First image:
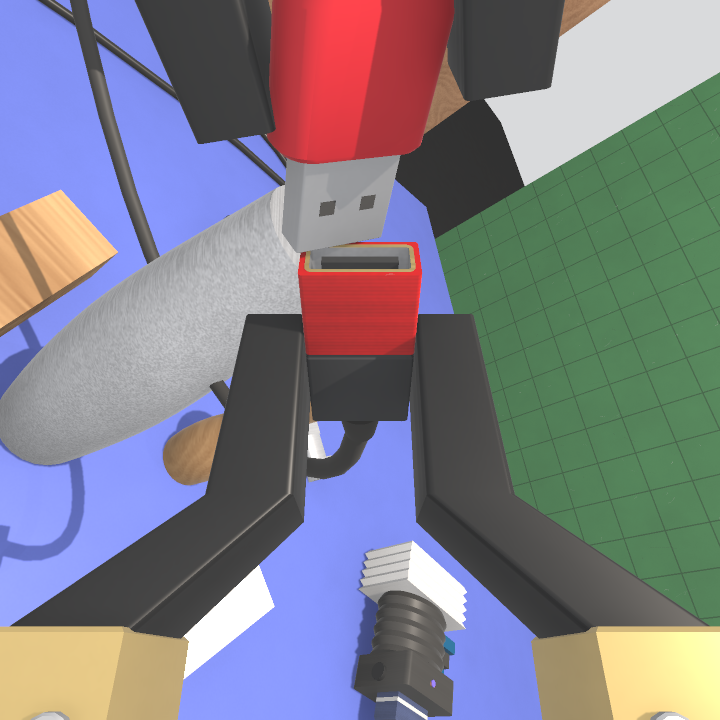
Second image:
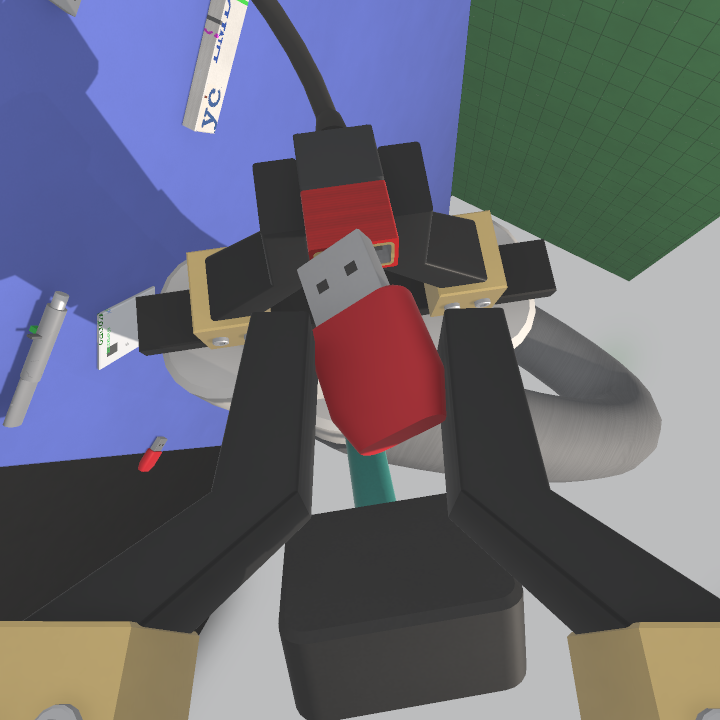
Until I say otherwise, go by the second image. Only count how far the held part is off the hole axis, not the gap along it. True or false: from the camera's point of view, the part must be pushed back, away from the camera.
True

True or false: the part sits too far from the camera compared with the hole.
False

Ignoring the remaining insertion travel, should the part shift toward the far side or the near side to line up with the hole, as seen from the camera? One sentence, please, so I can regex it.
It should shift toward the far side.

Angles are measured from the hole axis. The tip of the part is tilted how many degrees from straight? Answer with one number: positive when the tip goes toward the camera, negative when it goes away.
+3°

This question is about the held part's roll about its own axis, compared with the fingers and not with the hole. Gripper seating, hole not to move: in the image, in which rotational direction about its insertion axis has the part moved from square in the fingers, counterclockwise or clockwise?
Counterclockwise

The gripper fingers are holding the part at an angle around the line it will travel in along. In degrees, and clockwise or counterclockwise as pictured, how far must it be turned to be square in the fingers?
29 degrees, clockwise

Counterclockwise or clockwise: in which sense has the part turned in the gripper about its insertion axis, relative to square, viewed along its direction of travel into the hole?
Counterclockwise

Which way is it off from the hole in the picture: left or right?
Left

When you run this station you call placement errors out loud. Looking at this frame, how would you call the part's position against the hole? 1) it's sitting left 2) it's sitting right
1

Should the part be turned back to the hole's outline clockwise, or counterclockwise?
clockwise

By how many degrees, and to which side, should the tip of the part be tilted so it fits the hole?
10° to the right
